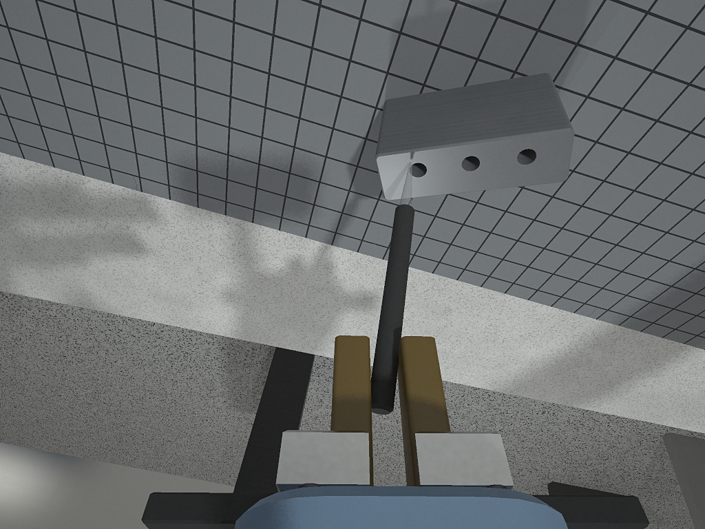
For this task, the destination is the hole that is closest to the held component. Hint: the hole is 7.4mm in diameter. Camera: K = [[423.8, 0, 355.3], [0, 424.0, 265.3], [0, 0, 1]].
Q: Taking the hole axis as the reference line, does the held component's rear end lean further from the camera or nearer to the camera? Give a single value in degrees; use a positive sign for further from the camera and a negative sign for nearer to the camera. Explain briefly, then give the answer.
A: Leading end at (410, 162)
50 mm back along its center line: (399, 258)
If it were straight, that would be at (405, 245)
The difference has a component of 13.4 px further from the camera
At about 2.02 px/mm, that's 13.4 / 2.02 = 6.6 mm
Its rear end leans asin(6.6 / 50) = 8° that way, so its leading end points nearer to the camera
Answer: 8
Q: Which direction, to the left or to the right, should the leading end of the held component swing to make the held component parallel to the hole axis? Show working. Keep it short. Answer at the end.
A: Leading end at (410, 162)
50 mm back along its center line: (399, 258)
If it were straight, that would be at (405, 245)
The difference has a component of 5.7 px to the left
At about 2.88 px/mm, that's 5.7 / 2.88 = 2.0 mm
Its rear end leans asin(2.0 / 50) = 2° that way, so its leading end points to the right
Answer: left
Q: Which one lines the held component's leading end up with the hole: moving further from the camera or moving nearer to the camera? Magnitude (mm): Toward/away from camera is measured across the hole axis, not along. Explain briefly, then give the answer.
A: Leading end at (410, 162), hole at (418, 170)
Gap along the axis ≈ 1.7 mm
Pushed straight in, it lands at (411, 160)
Its miss has a component of 9.3 px nearer to the camera
Scale that way ≈ 2.0 px/mm
Offset = 9.3 / 2.0 = 4.6 mm
Answer: further, 4.6 mm
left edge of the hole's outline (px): (409, 169)
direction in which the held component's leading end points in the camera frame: [0.16, -0.81, 0.56]
